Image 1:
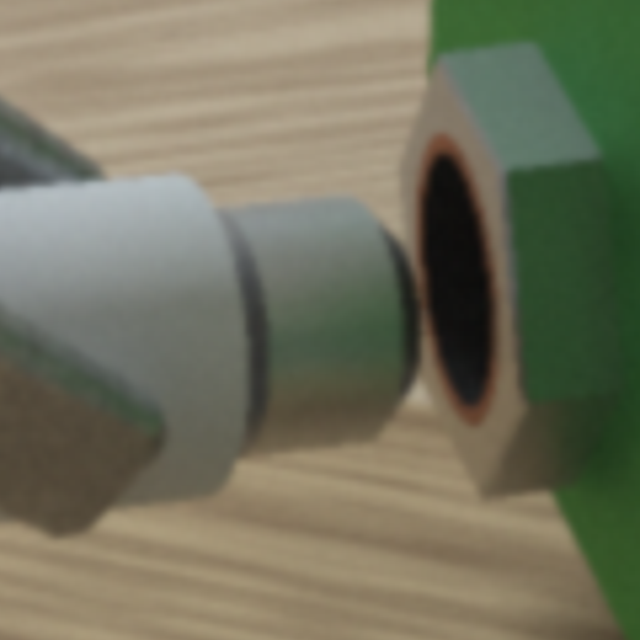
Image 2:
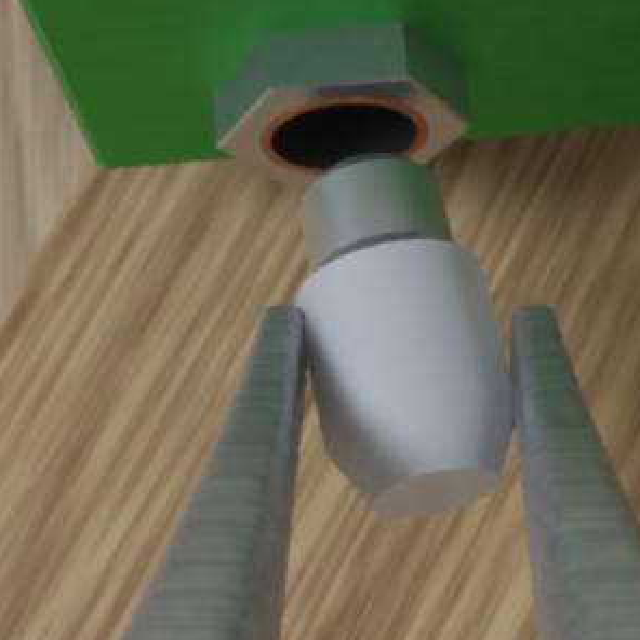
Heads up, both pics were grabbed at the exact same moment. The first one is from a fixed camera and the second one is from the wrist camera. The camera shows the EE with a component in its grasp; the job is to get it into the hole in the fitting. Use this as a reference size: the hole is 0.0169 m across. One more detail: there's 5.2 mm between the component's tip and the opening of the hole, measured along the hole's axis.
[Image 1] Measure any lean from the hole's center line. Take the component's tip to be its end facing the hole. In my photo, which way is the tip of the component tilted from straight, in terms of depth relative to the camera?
Away from the camera
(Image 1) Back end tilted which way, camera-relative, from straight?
Toward the camera.
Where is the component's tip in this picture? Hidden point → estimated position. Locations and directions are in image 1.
x=387, y=316
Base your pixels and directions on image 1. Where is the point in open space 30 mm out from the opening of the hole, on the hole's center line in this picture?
x=12, y=341
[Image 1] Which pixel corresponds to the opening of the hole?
x=456, y=280
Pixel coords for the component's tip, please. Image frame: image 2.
x=365, y=181
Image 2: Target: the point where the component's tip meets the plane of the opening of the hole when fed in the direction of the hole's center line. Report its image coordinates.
x=361, y=139
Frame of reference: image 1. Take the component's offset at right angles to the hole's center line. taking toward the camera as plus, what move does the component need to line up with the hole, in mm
-1.1 mm
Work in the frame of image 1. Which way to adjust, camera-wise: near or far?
Far.
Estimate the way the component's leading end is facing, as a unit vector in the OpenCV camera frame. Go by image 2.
[-0.20, -0.90, 0.39]
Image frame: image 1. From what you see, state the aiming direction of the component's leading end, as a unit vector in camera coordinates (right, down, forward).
[0.95, -0.14, 0.29]
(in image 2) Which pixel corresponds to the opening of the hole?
x=344, y=138
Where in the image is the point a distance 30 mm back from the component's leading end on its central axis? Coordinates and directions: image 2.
x=419, y=419
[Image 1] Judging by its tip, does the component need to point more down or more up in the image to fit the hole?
up
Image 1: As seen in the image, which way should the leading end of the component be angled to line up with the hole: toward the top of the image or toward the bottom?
top
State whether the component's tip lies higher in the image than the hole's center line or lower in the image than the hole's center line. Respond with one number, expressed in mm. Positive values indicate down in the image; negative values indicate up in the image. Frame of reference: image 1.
1.7
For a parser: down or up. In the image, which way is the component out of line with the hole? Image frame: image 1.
down
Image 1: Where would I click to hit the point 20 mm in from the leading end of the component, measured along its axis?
x=101, y=347
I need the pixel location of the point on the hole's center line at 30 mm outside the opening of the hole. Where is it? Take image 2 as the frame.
x=366, y=387
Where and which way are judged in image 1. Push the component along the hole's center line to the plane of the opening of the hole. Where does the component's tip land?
x=464, y=305
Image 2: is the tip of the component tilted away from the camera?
yes
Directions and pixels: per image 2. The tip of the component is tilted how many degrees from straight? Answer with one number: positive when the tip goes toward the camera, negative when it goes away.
-6.5°
